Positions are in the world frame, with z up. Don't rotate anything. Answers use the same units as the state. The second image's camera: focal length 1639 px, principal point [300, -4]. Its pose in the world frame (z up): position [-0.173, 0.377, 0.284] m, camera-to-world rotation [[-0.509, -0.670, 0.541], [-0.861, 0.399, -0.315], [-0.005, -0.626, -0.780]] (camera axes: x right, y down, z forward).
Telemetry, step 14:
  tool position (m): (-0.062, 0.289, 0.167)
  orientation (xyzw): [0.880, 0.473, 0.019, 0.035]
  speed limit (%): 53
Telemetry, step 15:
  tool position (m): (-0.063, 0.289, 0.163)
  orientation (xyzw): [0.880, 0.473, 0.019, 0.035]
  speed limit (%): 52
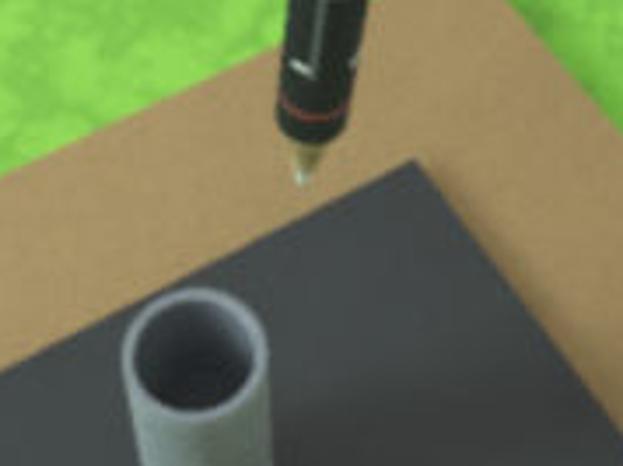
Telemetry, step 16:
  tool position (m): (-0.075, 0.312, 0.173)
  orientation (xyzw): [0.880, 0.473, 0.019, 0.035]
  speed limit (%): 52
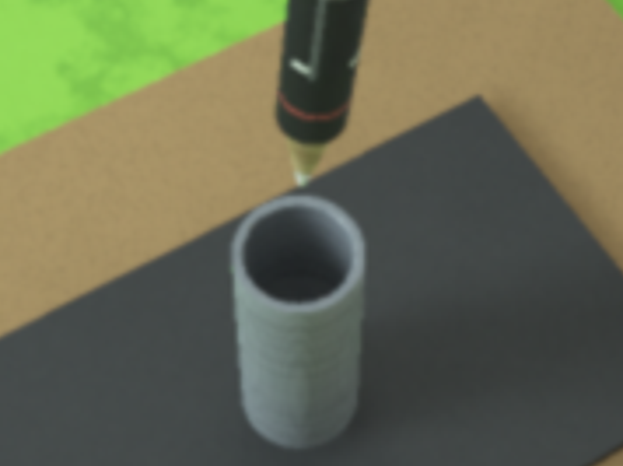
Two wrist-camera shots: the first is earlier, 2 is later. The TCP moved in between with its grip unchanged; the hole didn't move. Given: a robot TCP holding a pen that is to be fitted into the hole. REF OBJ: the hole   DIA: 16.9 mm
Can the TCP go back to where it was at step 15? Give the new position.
(-0.063, 0.289, 0.163)

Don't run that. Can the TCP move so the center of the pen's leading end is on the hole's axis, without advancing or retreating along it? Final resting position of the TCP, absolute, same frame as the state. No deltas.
(-0.075, 0.313, 0.173)

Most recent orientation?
[0.880, 0.473, 0.019, 0.035]

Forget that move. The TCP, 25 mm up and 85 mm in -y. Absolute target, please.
(-0.075, 0.227, 0.198)
